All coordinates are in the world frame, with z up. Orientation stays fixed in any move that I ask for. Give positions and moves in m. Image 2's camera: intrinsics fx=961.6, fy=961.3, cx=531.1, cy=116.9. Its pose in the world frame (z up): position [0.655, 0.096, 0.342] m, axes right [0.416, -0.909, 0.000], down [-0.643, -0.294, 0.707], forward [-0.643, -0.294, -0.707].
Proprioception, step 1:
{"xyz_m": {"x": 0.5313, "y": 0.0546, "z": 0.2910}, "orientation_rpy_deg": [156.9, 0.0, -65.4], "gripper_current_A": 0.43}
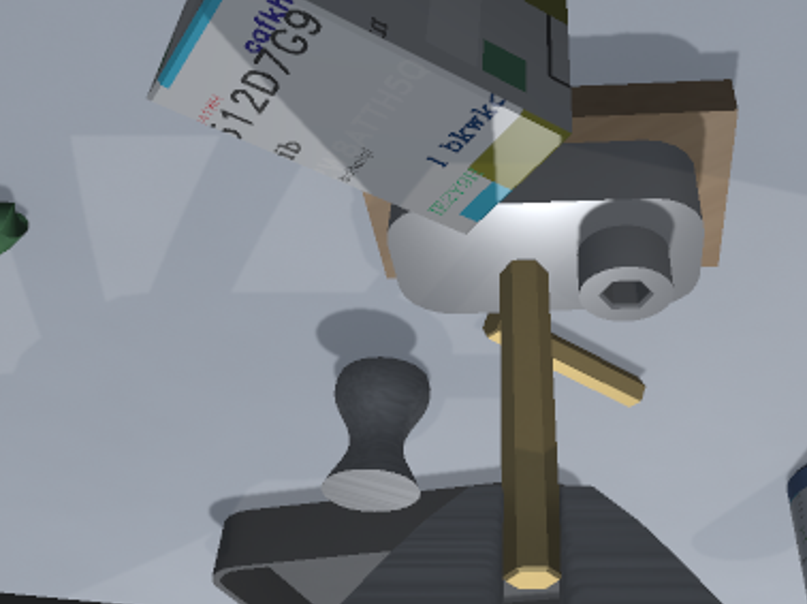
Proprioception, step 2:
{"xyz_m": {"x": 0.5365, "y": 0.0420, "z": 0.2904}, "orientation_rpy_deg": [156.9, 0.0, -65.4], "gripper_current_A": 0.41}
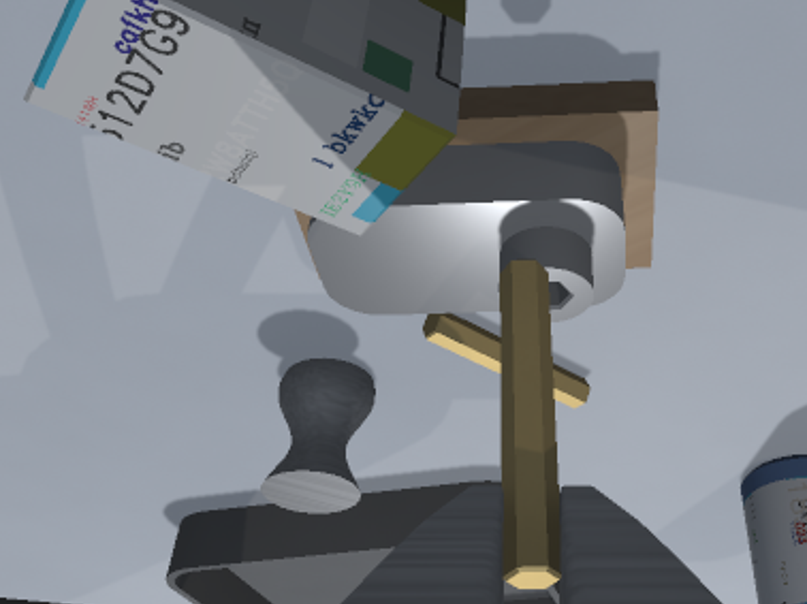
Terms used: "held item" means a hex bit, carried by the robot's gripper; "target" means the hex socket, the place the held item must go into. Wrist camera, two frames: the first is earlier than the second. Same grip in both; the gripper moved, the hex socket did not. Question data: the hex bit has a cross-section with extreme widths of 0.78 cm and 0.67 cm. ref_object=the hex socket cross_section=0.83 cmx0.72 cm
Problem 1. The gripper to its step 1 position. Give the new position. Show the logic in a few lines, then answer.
Now at {"x": 0.5365, "y": 0.0420, "z": 0.2904}
Move by {"x": -0.0052, "y": 0.0126, "z": 0.0006}
x: 0.5365 - 0.0052 = 0.5313
y: 0.0420 + 0.0126 = 0.0546
z: 0.2904 + 0.0006 = 0.2910
So: {"x": 0.5313, "y": 0.0546, "z": 0.2910}
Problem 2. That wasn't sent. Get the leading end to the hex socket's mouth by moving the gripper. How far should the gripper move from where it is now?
{"x": -0.0084, "y": -0.0079, "z": -0.0025}
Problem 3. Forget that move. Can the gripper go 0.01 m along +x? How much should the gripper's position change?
{"x": 0.0100, "y": 0.0000, "z": 0.0000}
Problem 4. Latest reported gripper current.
0.41 A
